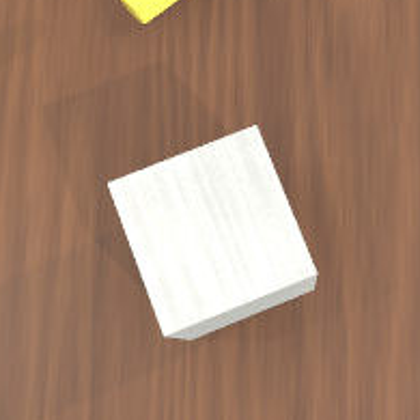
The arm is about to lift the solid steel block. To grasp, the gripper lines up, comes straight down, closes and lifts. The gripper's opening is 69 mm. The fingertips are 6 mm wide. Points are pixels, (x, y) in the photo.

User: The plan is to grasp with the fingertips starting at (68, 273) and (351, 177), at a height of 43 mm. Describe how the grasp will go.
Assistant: It's held firmly, and lifts cleanly.
